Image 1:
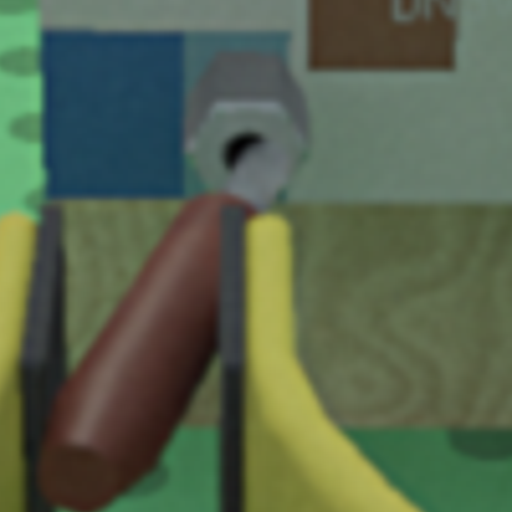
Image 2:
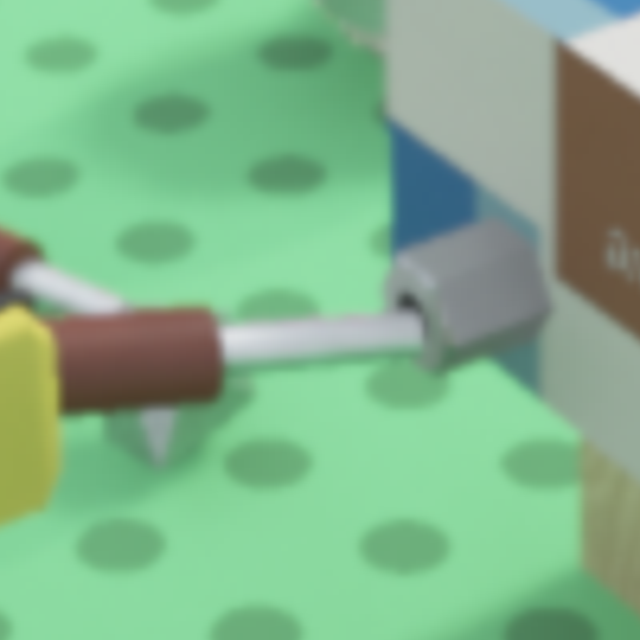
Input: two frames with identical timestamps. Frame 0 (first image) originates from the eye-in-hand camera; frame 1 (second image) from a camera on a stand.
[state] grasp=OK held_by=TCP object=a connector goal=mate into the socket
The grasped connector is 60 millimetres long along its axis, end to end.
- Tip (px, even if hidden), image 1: [267, 161]
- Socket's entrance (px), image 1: [247, 154]
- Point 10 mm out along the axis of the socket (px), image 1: [248, 214]
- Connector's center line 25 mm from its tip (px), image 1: [201, 274]
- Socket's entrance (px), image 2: [413, 317]
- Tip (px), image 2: [420, 333]
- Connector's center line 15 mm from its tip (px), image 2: [243, 350]
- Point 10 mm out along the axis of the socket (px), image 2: [308, 357]
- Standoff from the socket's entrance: 0.5 mm
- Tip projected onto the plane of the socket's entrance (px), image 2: [425, 331]
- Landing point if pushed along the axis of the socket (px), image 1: [267, 158]
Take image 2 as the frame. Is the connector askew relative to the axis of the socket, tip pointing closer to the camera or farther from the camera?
Closer
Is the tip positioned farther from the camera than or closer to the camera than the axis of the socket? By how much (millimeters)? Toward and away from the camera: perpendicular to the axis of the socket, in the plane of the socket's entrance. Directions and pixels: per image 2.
1.0 mm closer
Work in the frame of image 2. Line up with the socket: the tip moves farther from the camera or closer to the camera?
Farther
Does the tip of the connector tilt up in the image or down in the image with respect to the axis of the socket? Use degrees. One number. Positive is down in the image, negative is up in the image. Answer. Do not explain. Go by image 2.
14
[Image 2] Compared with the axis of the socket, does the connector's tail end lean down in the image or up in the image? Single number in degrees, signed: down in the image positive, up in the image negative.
-14
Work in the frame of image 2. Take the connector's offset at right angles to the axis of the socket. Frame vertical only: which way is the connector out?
Toward the bottom
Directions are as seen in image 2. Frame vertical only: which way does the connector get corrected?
Toward the top
